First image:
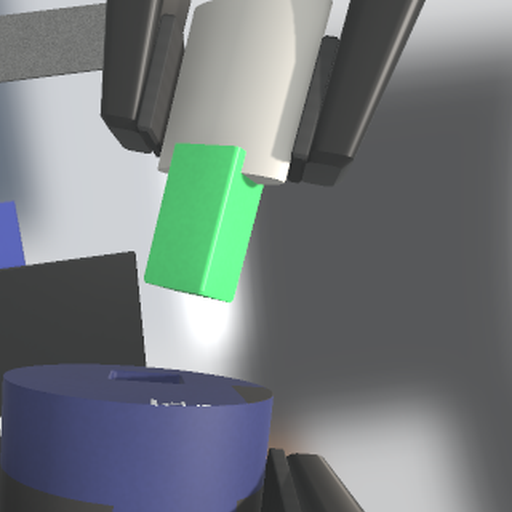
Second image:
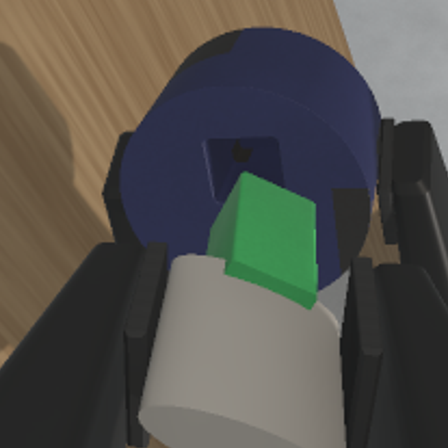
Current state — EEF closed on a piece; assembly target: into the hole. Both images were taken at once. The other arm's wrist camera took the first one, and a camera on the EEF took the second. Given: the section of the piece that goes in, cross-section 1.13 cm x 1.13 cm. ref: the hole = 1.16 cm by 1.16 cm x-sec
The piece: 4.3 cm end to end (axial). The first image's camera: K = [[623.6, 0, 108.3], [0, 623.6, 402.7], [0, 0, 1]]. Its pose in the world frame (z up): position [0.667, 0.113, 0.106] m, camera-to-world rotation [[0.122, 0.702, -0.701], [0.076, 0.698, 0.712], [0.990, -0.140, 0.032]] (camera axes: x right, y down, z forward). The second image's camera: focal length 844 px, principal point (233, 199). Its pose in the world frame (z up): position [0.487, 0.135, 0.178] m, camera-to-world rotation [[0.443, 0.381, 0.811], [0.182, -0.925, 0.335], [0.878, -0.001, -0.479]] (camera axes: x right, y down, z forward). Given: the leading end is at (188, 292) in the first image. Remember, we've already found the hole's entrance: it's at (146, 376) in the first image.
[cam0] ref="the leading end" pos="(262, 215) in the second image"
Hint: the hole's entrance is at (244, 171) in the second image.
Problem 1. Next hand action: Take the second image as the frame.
Tilt the piece's tail end 8° left and 5° away from the camera, pivoting on its leading end. Turn it 34° counterclockwise, as seen from its tail end. Move the piece 0.48 cm left and 0.33 cm away from the camera. Then guide it straight in.

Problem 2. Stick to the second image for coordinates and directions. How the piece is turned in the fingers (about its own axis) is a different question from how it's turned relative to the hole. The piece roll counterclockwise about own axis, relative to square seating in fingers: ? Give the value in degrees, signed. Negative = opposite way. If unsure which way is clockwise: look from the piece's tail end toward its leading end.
-23
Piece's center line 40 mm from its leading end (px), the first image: (253, 29)
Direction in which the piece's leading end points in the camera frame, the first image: [-0.22, 0.96, 0.17]
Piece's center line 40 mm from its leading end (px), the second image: (247, 428)
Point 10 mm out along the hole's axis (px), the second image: (230, 205)
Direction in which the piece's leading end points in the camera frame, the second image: [0.07, -0.51, 0.85]
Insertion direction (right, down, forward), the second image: [0.22, -0.53, 0.82]
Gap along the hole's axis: 1.40 cm
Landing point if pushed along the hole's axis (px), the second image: (279, 166)
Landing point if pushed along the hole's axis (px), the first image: (180, 378)
